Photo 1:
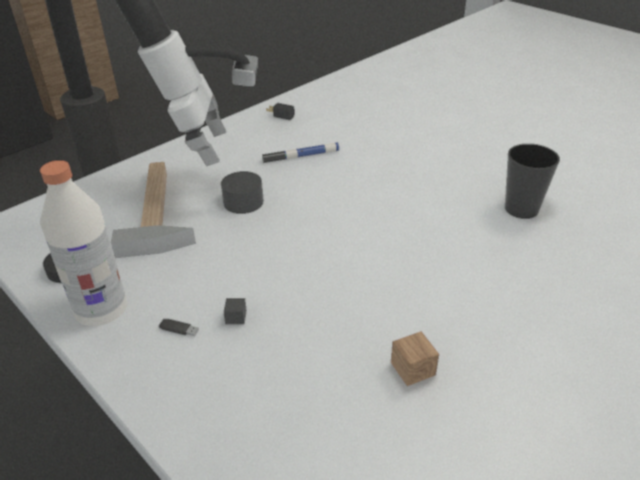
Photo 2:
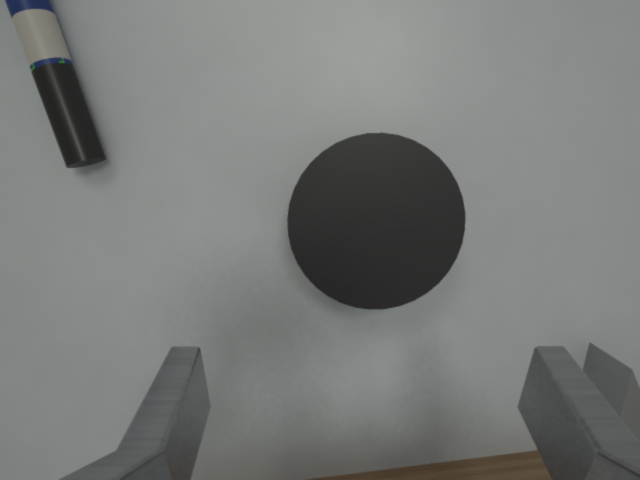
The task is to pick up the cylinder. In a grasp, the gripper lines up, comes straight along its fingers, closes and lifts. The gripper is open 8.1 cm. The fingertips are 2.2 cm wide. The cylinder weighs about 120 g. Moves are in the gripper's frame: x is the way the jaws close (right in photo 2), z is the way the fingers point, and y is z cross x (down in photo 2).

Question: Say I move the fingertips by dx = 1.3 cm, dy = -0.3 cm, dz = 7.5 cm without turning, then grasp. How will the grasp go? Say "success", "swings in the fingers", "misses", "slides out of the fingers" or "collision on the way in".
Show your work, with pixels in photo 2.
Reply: Open fingertips: [280, 231] and [483, 230]
Their height above the table: 2.6 cm
Way in: clear.
The fingers overlap it by 1.7 cm from their tips.
Width at the pads: 6.5 cm
Once gripped, the pads press on it head-on.
Weight: about 120 g
Center of mass: [370, 218]
The pads can hold that.
Answer: success
